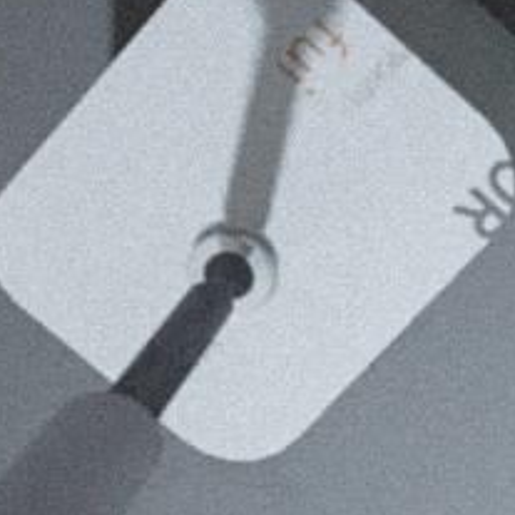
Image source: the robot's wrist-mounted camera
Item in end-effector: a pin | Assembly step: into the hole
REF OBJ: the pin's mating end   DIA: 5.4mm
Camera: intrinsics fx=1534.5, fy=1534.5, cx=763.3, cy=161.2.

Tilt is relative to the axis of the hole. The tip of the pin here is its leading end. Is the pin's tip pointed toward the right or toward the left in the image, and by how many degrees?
Toward the left, 6°

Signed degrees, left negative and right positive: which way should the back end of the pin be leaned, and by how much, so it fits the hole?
-6°

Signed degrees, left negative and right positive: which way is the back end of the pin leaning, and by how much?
+6°
